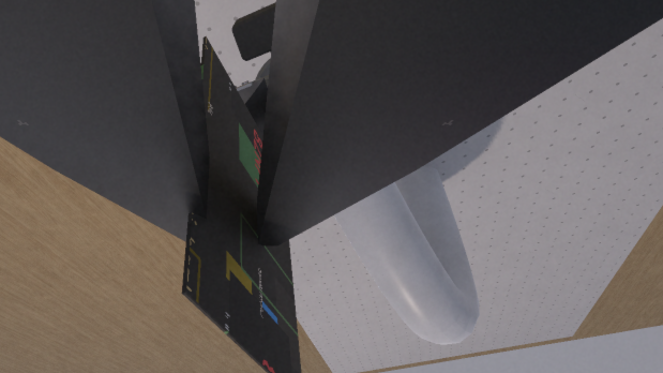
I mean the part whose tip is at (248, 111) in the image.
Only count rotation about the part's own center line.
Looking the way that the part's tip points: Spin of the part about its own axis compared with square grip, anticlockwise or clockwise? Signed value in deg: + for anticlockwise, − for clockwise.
28
